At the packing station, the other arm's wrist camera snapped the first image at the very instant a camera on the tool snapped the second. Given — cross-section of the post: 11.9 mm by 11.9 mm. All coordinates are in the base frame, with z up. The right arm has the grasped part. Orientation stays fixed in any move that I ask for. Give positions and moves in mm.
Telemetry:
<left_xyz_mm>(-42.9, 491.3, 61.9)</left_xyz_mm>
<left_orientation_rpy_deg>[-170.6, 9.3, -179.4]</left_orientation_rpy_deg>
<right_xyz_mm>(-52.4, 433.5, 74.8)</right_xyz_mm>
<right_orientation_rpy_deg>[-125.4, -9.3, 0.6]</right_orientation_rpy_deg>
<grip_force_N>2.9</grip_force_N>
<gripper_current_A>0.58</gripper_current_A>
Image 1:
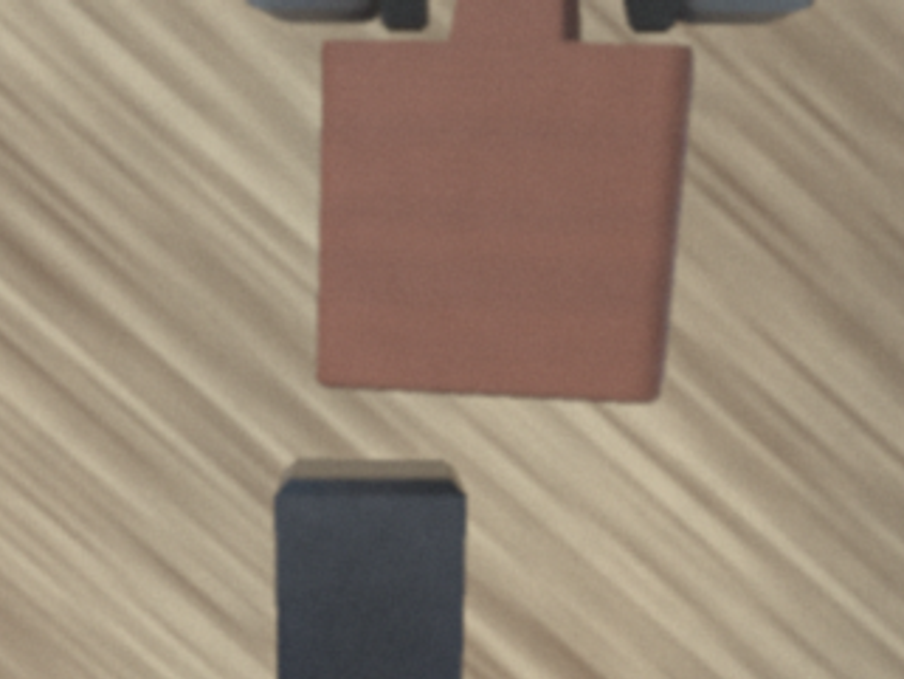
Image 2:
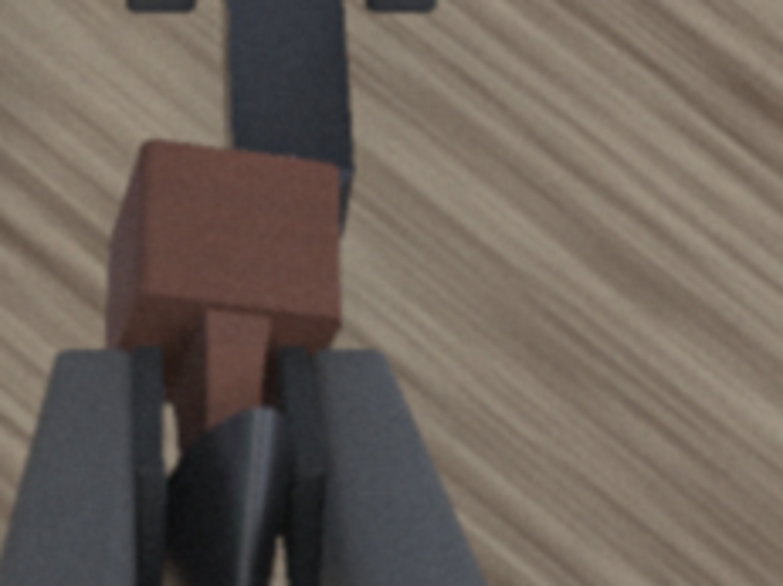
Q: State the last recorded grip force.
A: 2.9 N

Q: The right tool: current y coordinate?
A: 433.5
